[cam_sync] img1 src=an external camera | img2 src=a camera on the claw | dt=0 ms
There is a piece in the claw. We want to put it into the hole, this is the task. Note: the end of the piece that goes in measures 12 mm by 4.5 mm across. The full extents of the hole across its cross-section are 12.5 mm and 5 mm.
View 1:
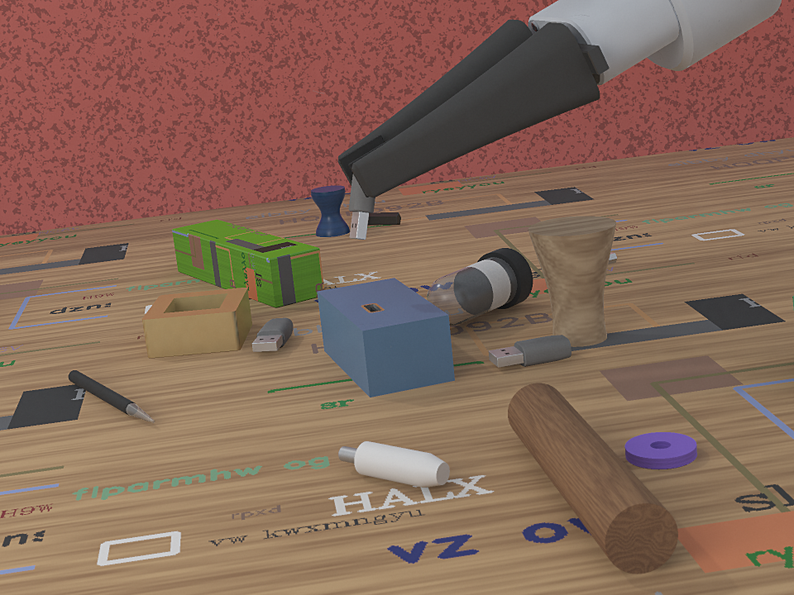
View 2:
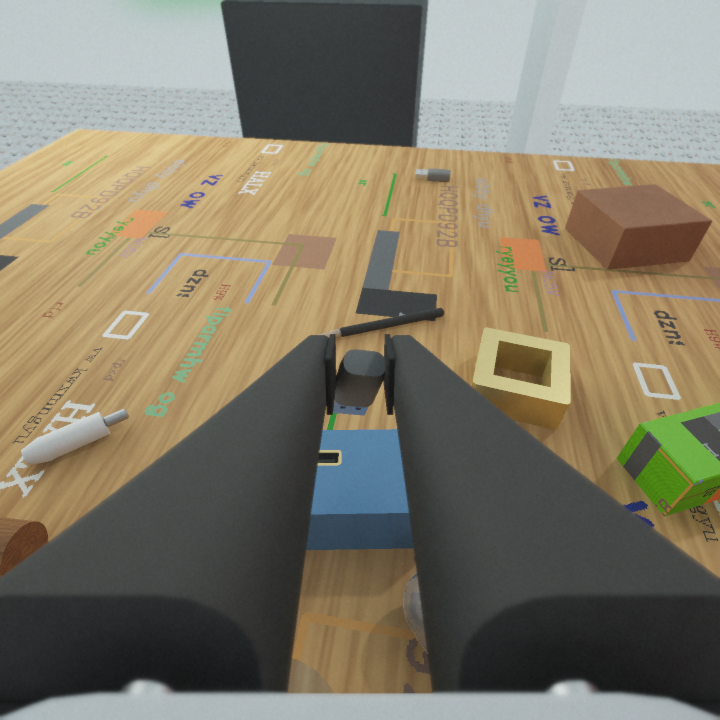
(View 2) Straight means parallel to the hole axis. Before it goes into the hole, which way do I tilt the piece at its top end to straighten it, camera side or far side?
Far side
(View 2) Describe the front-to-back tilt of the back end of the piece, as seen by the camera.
Leaning toward the camera
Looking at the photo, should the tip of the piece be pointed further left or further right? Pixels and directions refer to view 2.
It should be pointed further right.
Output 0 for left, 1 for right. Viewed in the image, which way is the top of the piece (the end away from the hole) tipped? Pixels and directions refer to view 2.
1
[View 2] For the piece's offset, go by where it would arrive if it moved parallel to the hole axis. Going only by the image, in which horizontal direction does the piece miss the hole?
Rightward
